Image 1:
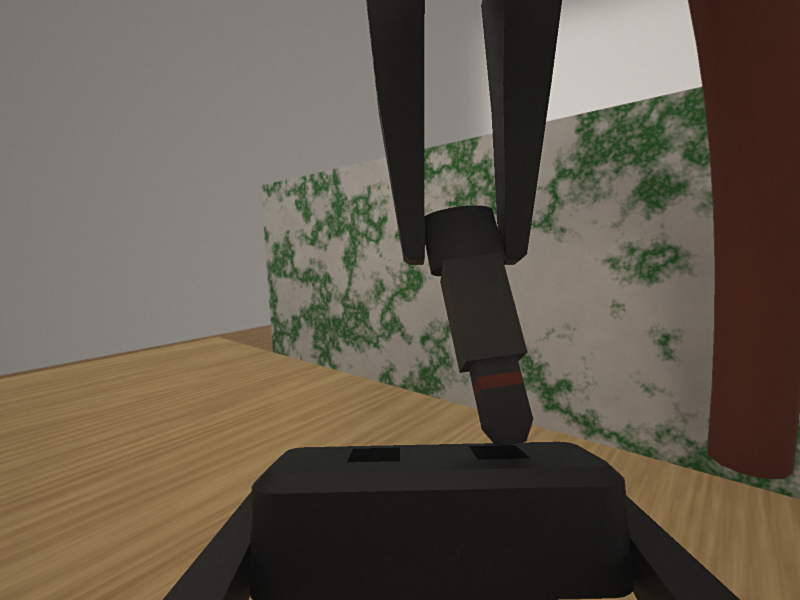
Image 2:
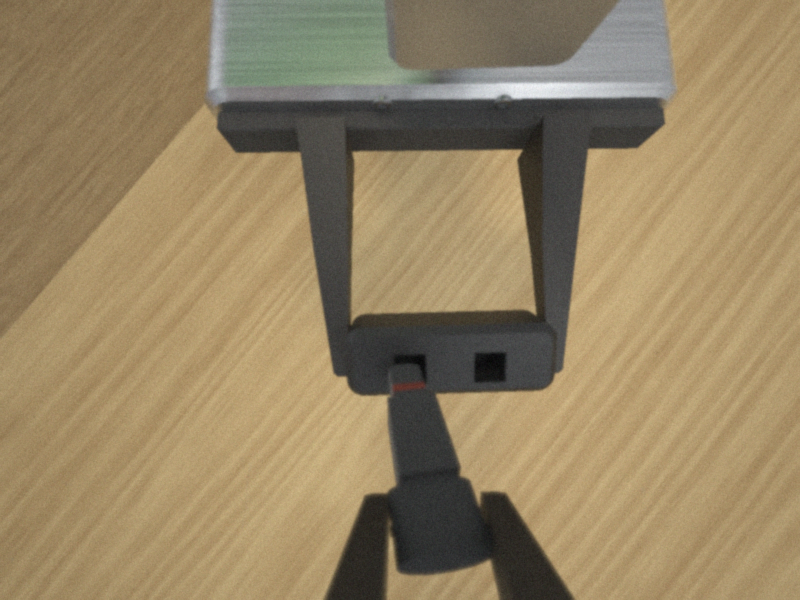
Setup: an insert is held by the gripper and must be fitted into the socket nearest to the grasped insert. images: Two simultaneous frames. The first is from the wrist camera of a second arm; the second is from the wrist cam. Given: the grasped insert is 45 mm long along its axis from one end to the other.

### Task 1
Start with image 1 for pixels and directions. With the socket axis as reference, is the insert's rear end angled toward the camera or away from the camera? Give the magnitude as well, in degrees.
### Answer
away, 14°
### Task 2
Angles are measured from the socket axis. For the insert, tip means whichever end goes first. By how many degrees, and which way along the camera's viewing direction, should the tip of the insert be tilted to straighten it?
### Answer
14° away from the camera
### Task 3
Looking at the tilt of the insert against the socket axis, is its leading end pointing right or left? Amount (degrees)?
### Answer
right, 11°
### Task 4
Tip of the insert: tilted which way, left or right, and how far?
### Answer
11° to the right
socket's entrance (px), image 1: x=497, y=451
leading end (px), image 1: x=510, y=444
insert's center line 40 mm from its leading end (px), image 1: x=461, y=237
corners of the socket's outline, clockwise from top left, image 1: x=468, y=446, x=515, y=445, x=530, y=458, x=477, y=459
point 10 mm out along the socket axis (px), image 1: x=494, y=389
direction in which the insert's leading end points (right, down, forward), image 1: [0.14, 0.91, -0.39]
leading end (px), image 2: x=402, y=371
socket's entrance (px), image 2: x=410, y=369
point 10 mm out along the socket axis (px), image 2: x=412, y=386
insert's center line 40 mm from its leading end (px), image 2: x=438, y=526
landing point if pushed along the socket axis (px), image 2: x=401, y=369
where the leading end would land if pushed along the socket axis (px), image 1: x=511, y=451
